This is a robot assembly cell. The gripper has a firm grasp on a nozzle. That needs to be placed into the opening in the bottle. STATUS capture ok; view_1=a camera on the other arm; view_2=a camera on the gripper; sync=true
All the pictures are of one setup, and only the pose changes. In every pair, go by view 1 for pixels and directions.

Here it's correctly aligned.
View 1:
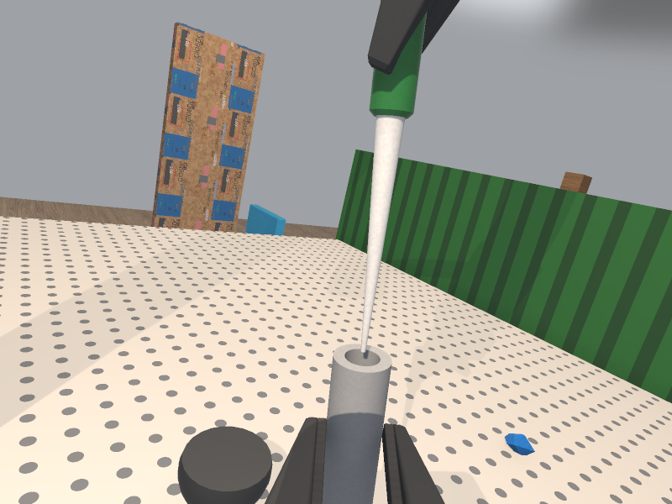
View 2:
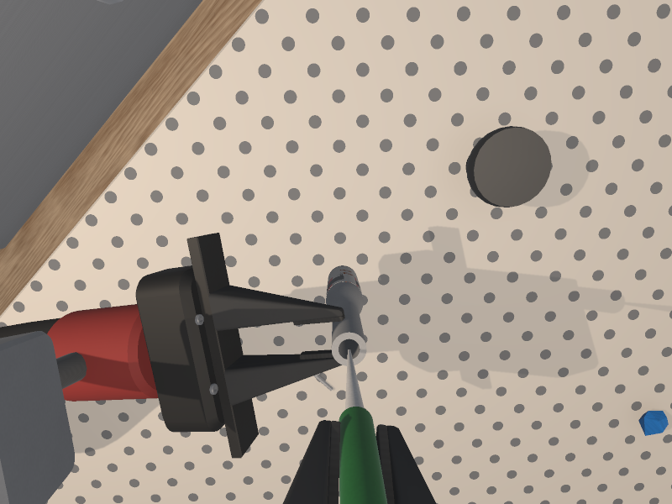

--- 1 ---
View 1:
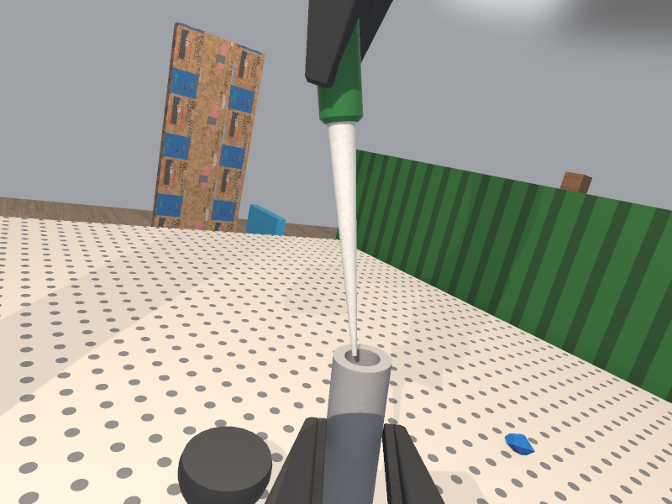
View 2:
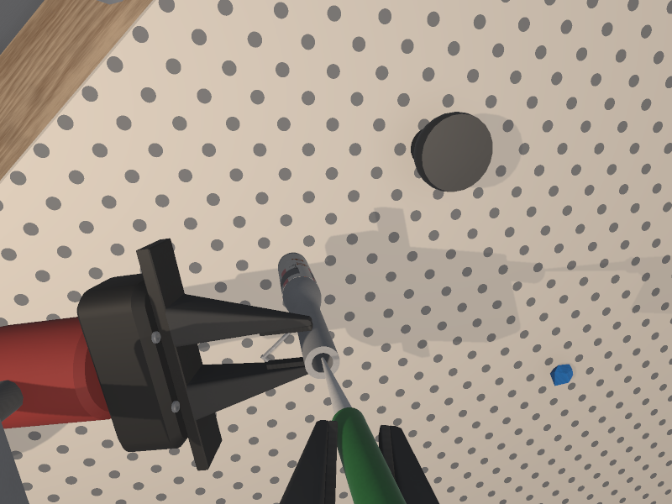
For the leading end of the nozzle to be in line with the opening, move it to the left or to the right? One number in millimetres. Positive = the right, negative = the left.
1.9
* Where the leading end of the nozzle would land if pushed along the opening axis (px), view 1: (354, 355)
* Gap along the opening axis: 0.2 mm
